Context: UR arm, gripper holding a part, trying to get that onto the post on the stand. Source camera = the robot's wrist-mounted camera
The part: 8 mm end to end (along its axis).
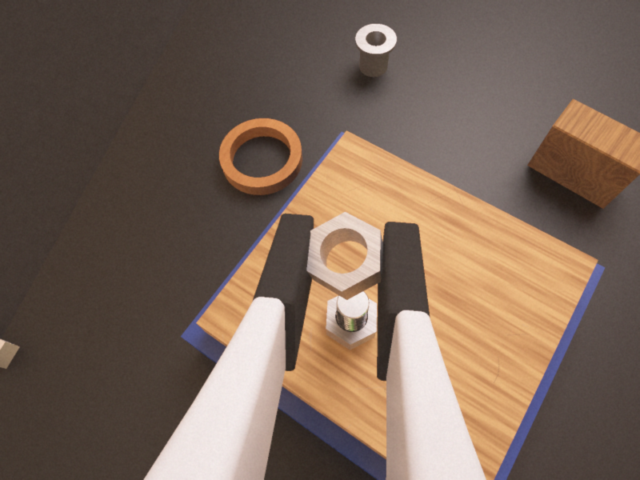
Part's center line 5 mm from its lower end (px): [345, 255]
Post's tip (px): [353, 302]
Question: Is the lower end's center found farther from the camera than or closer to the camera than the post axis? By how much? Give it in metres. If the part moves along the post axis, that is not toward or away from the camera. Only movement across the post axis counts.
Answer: 0.000 m
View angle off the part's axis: 19°
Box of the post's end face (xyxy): [336, 286, 369, 318]
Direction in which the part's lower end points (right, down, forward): [0.19, 0.34, 0.92]
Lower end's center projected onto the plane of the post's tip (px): [346, 301]
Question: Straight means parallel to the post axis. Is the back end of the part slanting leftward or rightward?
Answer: It slants leftward.
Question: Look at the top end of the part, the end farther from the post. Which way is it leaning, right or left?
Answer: Left
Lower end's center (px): [348, 262]
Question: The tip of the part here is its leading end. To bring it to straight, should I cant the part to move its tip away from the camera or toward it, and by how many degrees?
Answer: Tip toward the camera, 5°
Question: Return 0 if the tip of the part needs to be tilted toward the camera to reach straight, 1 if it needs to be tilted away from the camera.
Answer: 0
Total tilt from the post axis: 10°
